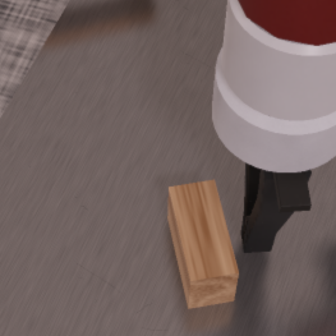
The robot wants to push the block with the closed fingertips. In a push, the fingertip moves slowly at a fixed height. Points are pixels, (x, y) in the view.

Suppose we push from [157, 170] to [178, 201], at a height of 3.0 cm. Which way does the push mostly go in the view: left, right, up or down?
down

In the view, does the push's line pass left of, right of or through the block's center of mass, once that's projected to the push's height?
Through it

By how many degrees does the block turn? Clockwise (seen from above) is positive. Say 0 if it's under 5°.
0
